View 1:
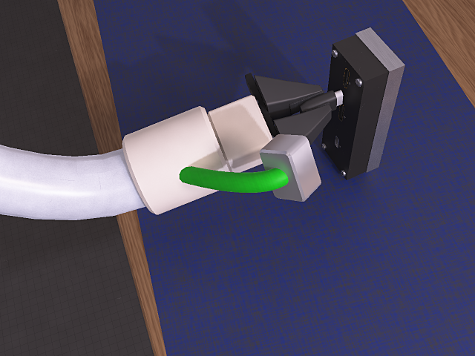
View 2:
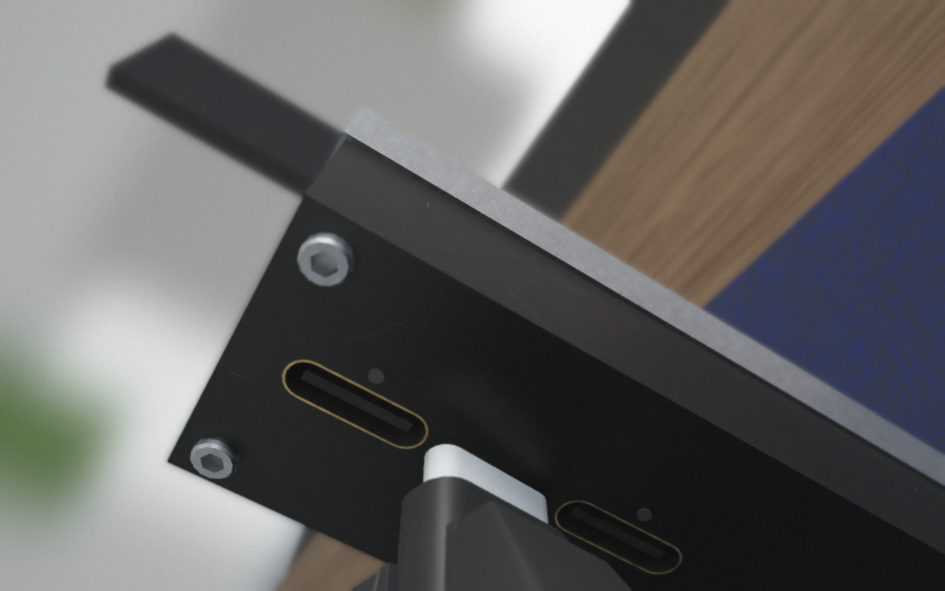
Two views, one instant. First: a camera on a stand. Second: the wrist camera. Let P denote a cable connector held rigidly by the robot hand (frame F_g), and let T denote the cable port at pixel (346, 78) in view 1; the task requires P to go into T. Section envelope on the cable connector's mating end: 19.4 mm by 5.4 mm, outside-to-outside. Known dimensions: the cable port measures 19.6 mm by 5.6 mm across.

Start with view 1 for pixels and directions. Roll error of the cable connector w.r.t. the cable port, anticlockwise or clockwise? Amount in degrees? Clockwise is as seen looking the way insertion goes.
12° clockwise

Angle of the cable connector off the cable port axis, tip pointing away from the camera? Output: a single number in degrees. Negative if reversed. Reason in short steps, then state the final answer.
If it were straight, the cable connector would be seen about 66° from end-on
It's seen about 78° from end-on
Its tail end leans 78 - 66 = 12° further from the camera, so its tip points nearer to the camera
Answer: -12

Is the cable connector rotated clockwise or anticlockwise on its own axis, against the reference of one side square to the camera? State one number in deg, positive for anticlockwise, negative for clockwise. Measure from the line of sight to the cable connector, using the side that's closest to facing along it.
24

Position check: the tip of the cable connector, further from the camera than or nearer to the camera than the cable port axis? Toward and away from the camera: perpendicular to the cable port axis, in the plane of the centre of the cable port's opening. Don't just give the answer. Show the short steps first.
View 1: tip at (341, 97), cable port at (346, 78)
View 2: tip at (487, 479), cable port at (356, 405)
Let g be the gap along the axis, d the offset away from view 1's camera, and s the offset downward in view 1
s ≈ 12.2 mm
In view 1 it looks 8.7 mm out along the axis: 0.91 g + 0.42 d - 0.01 s = 8.7
In view 2 it looks 18.9 mm across the axis (right is positive): 0.66 d + 0.75 s = 18.9
Solving: g = 2.9 mm, d = 14.8 mm
Answer: Further

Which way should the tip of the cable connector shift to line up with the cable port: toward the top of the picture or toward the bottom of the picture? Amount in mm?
12.2 mm up

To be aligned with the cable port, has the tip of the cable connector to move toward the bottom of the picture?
No
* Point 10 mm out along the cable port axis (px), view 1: (335, 83)
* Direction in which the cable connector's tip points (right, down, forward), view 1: [0.93, -0.37, 0.00]
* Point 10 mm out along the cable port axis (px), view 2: (338, 458)
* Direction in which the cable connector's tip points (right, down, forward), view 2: [-0.01, -0.64, 0.77]
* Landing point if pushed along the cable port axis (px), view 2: (488, 464)
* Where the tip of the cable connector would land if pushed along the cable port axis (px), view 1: (344, 95)
